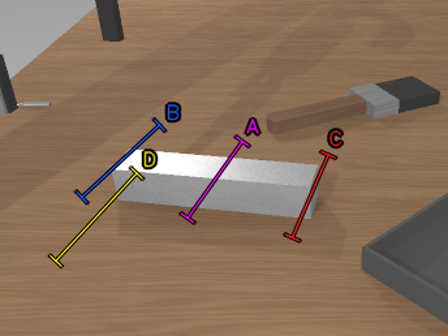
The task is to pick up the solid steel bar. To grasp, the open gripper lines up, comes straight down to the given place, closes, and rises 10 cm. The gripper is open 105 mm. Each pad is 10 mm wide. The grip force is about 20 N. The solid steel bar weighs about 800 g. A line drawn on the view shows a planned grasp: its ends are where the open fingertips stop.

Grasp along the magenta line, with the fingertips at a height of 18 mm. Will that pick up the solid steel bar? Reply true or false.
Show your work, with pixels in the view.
Open fingertips: (187, 218) and (242, 141)
Way in: clear.
The fingers overlap it by 8 mm from their tips.
Width at the pads: 29 mm
Once gripped, the pads press on it head-on.
Weight: about 800 g
Center of mass: (216, 182), 1 mm horizontally from the middle of where it's gripped
The pads can hold that.
Answer: true
